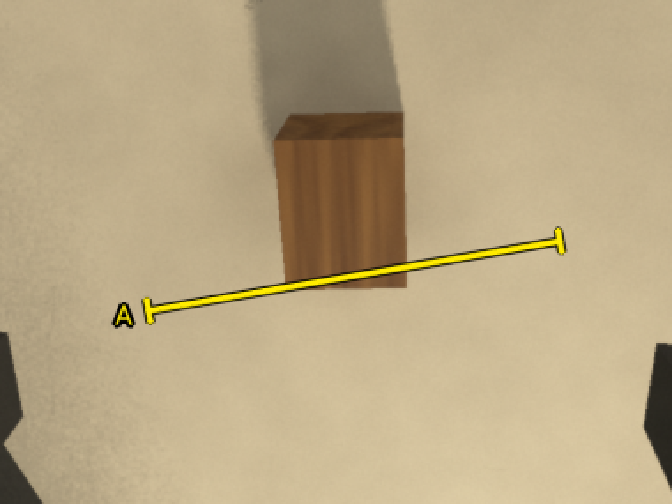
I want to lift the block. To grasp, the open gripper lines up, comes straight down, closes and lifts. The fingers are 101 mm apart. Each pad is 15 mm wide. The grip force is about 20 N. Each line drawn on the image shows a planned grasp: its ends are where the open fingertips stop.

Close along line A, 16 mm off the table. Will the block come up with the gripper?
Yes.
